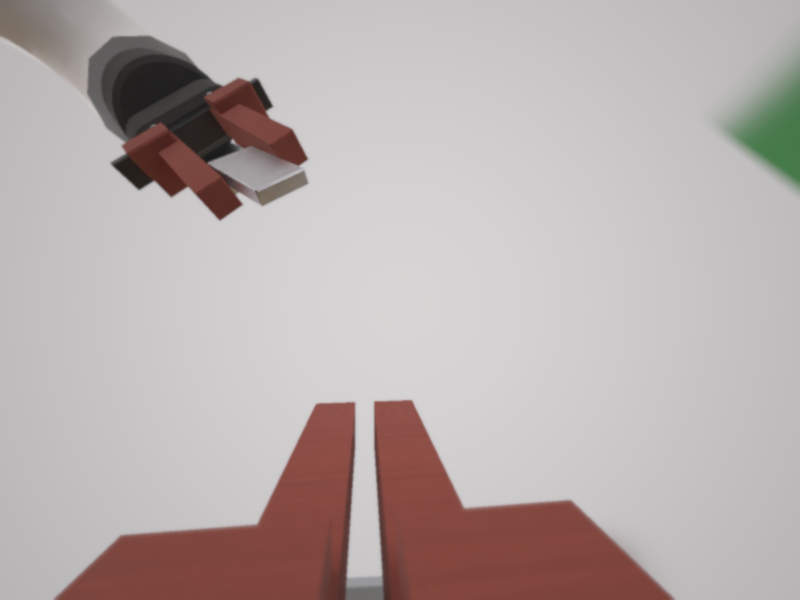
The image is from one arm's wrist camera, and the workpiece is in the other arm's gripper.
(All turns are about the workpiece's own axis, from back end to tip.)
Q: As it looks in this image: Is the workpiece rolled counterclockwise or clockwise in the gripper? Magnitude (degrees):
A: clockwise, 12°

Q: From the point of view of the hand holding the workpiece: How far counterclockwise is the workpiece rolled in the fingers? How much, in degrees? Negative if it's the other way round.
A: +12

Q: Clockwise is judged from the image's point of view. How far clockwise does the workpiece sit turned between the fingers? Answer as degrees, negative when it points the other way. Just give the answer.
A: +12
